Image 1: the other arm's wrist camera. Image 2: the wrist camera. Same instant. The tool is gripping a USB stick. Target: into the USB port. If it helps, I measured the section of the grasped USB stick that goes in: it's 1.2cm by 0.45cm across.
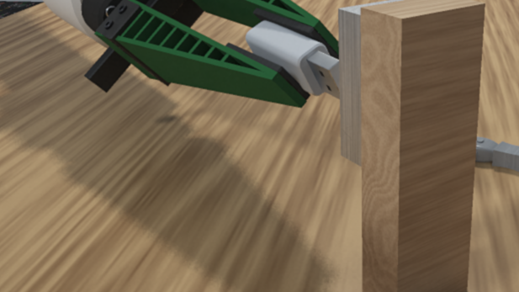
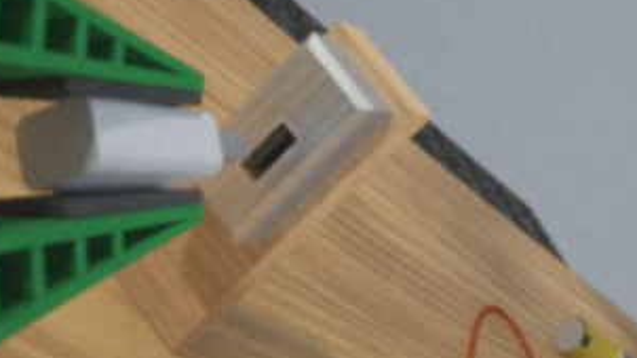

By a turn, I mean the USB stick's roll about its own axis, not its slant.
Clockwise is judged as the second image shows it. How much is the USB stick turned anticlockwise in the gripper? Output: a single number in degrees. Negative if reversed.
15
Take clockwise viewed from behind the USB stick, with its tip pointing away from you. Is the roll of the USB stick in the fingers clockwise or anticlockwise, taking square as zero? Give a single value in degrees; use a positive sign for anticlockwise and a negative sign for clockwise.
15
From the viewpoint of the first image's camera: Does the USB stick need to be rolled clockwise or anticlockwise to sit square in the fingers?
Anticlockwise
